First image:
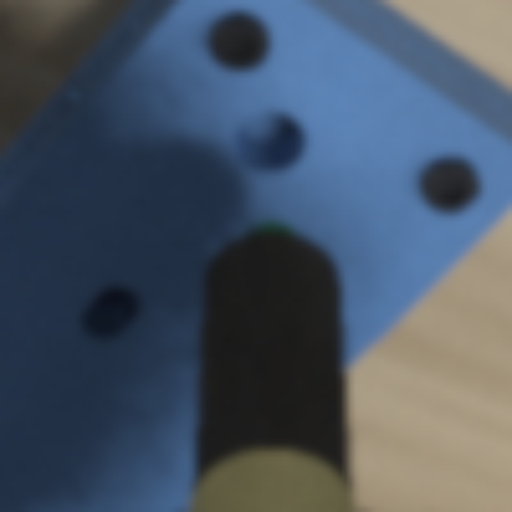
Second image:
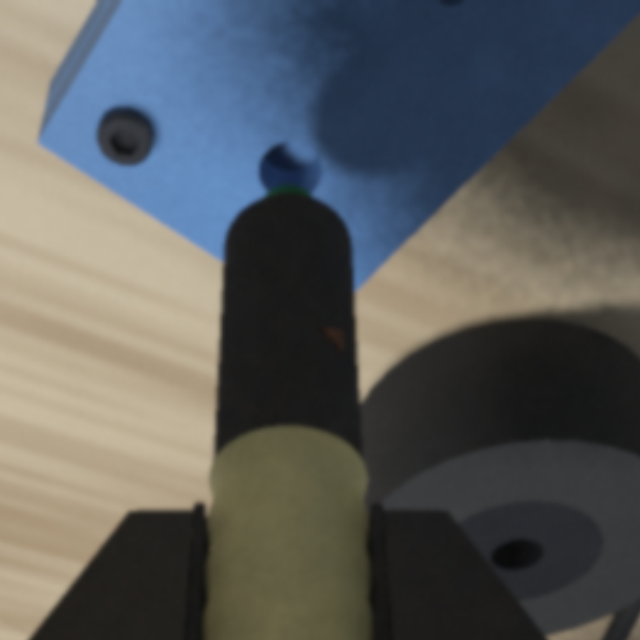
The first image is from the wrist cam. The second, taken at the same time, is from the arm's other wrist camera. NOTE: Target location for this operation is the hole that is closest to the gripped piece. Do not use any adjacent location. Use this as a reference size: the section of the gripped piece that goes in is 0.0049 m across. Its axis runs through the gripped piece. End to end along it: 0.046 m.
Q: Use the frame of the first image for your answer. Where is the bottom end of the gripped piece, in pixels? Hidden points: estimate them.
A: [272, 247]
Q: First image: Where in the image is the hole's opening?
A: [270, 141]
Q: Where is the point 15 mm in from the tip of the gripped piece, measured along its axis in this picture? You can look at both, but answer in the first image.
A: [272, 377]
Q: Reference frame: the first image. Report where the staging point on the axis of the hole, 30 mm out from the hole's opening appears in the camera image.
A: [270, 393]
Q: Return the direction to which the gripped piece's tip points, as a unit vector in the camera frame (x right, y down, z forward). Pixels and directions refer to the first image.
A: [0.01, -0.46, 0.89]
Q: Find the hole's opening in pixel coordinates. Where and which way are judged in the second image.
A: [290, 172]
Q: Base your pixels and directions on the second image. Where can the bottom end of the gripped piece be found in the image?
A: [288, 210]
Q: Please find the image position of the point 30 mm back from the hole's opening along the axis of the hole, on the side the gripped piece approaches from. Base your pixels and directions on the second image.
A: [290, 424]
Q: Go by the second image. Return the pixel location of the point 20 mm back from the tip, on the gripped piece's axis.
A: [288, 390]
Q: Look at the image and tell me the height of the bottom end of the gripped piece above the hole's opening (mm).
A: 9.7
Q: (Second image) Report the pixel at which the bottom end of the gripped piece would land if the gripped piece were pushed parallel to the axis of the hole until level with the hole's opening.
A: [288, 139]
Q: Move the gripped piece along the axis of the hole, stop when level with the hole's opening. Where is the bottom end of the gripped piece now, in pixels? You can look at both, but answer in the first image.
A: [272, 174]
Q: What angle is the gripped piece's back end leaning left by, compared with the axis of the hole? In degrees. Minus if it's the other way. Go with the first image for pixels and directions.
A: 0
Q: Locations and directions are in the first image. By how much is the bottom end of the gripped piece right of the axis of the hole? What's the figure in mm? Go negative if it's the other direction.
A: 0.2
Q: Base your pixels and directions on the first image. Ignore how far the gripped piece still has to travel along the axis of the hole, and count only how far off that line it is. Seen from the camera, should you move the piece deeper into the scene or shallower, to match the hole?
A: Shallower
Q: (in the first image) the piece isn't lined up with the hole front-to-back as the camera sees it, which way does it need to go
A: forward, toward the camera
